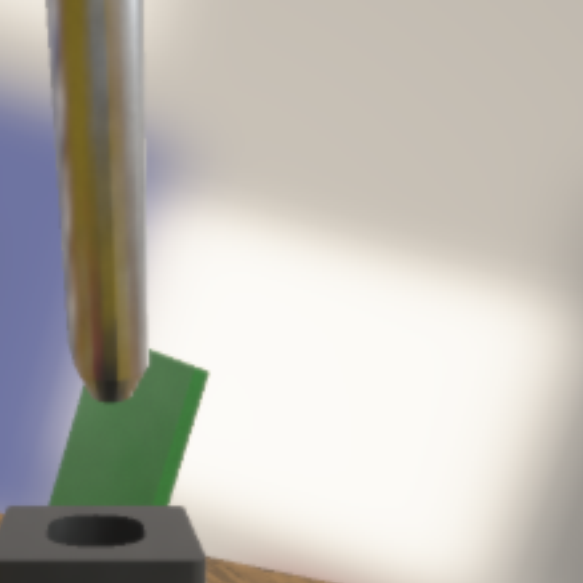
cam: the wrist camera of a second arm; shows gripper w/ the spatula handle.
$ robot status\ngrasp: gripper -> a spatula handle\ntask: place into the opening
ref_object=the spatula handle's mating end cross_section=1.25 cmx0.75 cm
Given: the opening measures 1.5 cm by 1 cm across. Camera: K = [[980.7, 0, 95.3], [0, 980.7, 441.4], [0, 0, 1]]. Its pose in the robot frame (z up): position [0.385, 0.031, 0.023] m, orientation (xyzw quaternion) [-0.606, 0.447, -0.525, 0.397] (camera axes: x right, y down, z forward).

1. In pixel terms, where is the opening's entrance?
x=95, y=529
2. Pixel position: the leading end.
x=109, y=384
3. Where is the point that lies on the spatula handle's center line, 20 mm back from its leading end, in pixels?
x=101, y=199
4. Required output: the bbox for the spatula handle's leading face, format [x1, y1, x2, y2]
[85, 367, 133, 402]
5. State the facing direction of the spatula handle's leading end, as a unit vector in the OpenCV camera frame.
[0.04, 0.84, 0.55]
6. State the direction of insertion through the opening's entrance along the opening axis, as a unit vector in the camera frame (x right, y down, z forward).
[0.00, 0.99, 0.14]
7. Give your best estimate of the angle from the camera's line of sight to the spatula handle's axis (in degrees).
60.0
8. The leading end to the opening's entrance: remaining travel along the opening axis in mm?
15 mm
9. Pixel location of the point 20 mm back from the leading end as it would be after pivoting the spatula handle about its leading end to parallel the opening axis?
x=109, y=189
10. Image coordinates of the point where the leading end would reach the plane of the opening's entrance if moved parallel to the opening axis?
x=108, y=522
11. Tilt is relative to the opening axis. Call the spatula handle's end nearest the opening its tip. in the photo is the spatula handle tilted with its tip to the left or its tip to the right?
right
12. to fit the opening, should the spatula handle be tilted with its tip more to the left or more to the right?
left
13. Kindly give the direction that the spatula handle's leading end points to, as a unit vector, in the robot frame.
[0.44, -0.27, -0.85]
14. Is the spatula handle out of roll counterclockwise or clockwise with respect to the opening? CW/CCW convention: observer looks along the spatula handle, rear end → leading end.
counterclockwise
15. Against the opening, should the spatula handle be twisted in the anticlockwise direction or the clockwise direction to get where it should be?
clockwise
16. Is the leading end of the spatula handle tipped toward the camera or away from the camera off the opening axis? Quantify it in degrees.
25.5° away
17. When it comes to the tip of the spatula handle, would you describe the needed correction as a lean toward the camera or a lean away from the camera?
Toward
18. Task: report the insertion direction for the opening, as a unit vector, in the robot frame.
[0.01, -0.28, -0.96]
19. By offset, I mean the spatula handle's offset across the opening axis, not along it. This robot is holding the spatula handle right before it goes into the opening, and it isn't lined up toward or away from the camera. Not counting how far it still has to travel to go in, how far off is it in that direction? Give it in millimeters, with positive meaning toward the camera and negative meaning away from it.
-3 mm
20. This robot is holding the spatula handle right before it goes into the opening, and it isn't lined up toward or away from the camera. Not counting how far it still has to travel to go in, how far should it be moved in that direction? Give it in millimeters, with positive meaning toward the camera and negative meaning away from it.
+3 mm
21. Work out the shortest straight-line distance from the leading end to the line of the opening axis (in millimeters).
4
